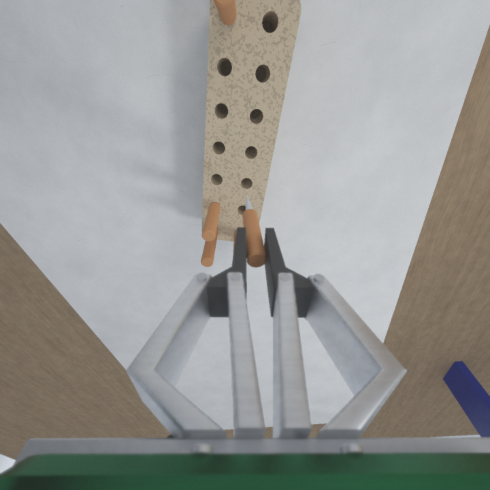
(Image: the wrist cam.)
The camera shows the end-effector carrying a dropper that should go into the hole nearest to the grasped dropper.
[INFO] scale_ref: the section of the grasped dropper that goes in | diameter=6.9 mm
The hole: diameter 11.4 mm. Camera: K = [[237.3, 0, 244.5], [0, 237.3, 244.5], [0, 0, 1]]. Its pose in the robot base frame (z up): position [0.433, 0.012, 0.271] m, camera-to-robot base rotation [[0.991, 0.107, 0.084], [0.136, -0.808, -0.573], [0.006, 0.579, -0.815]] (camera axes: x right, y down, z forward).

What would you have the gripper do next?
Tilt the dropper's back end 3° to the left, pivoting on its tip. Then guide it straight in.
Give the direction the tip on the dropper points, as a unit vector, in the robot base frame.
[-0.05, -0.01, -1.00]
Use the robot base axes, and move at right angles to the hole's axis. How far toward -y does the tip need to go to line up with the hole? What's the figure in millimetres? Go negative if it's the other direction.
-1
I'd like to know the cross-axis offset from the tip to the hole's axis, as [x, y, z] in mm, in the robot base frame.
[-0.1, 1.2, 0.0]
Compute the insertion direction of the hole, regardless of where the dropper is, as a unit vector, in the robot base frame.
[0.00, 0.00, -1.00]
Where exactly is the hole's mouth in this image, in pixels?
[246, 183]
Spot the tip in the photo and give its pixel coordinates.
[246, 196]
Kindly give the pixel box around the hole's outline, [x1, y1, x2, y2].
[240, 177, 252, 189]
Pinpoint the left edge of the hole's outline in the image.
[240, 183]
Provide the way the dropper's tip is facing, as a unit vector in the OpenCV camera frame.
[-0.06, -0.58, 0.81]
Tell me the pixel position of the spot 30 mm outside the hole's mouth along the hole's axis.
[247, 196]
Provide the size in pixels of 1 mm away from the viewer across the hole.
1.0
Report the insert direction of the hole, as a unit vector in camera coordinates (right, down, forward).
[-0.01, -0.58, 0.82]
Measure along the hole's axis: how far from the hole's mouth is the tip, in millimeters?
Can't tell exactly from this far: about 24 to 49 mm. A closer look would help.
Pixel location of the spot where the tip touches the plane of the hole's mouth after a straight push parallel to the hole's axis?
[246, 184]
